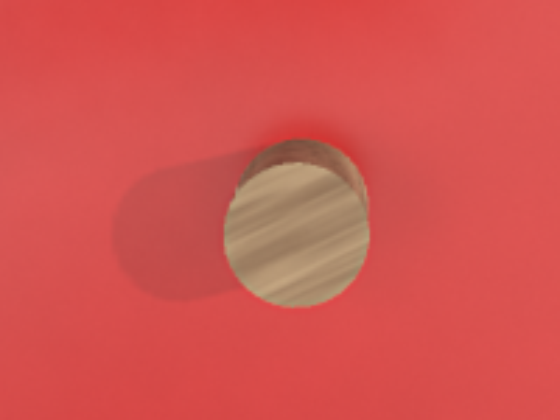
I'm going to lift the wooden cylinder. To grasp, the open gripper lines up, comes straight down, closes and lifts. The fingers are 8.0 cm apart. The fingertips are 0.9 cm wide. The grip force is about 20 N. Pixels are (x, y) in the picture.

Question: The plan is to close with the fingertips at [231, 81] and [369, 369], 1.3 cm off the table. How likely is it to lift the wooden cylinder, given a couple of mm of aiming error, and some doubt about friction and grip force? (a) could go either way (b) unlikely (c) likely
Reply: c
